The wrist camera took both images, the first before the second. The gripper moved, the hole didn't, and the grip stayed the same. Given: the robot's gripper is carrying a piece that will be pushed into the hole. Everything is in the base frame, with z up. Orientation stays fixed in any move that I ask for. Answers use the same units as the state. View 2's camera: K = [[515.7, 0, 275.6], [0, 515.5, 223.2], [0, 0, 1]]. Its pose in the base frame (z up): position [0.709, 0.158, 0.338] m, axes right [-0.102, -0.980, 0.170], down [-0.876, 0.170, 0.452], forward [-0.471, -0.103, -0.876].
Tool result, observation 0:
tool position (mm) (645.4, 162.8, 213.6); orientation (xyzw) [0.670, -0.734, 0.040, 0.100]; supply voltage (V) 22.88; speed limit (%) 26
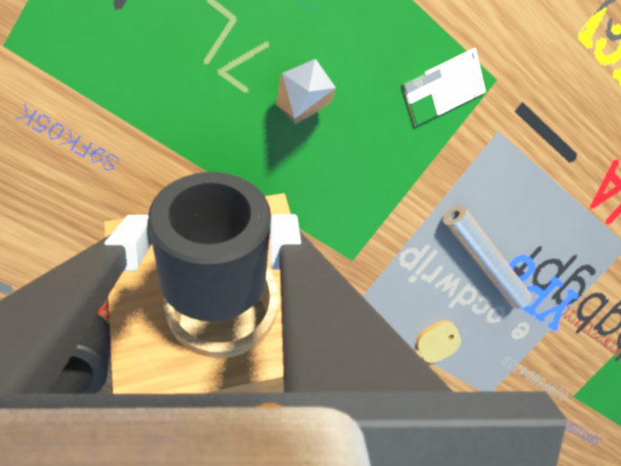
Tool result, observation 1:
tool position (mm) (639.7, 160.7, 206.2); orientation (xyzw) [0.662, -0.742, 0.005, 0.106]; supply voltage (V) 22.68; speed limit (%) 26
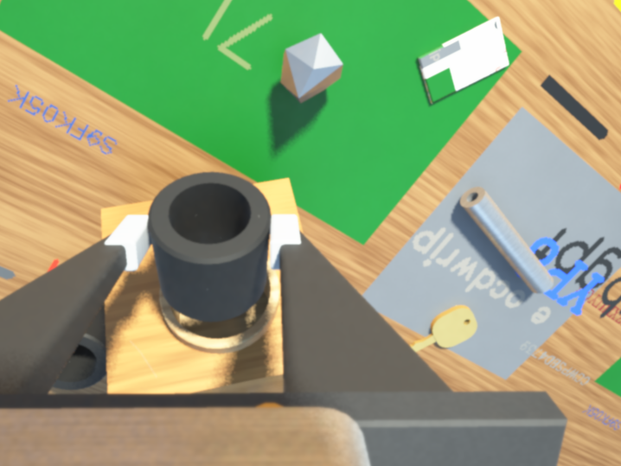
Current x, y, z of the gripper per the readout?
(639.7, 160.7, 206.2)

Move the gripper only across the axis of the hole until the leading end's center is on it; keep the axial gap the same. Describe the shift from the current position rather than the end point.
(0.3, -0.8, -0.6)

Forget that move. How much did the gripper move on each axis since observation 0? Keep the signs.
(-5.7, -2.1, -7.4)

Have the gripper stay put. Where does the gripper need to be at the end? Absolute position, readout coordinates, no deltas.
(639.7, 160.7, 206.2)
